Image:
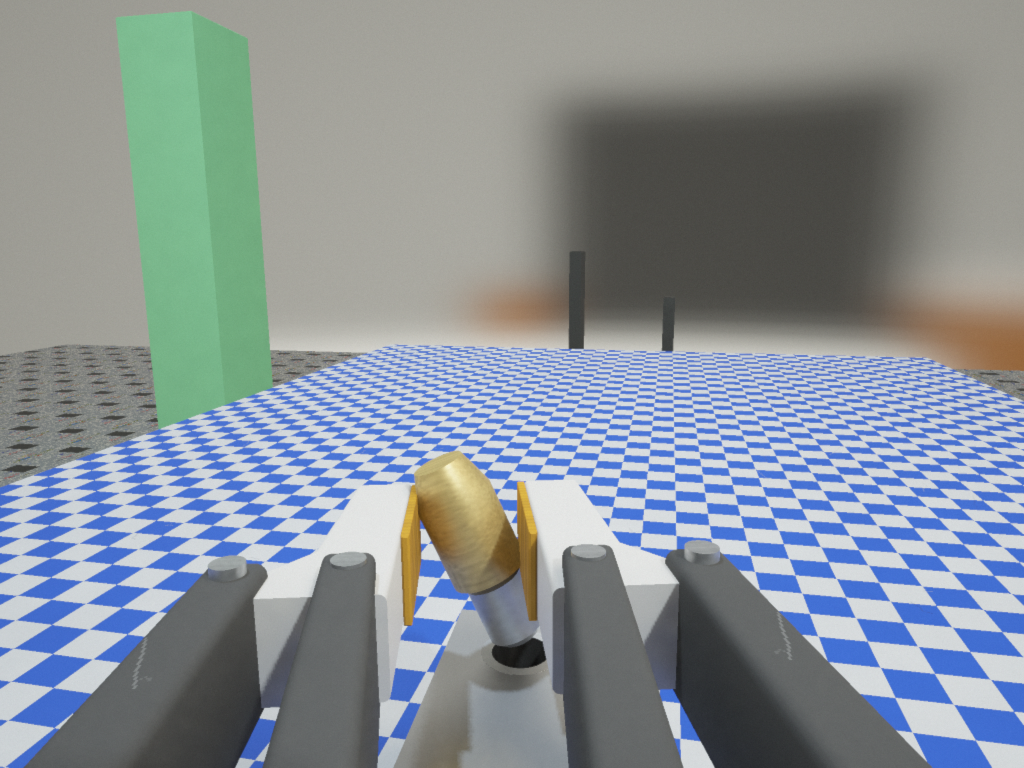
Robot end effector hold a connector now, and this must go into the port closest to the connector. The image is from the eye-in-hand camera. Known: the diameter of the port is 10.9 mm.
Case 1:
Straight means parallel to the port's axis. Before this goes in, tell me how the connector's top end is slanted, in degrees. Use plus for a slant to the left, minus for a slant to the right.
+24°

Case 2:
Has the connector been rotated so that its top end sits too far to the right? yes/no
no
